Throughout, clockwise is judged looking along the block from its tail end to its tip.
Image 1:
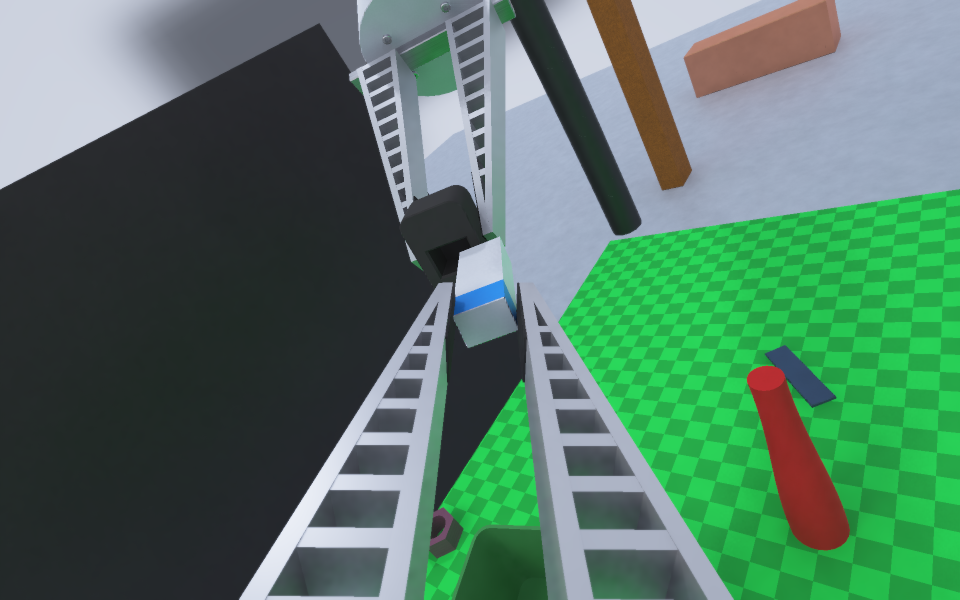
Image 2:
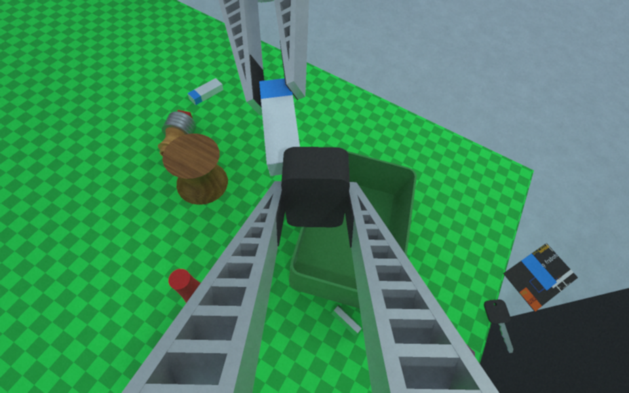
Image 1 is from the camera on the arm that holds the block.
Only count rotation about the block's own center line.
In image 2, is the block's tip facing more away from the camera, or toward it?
toward

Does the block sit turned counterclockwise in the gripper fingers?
yes
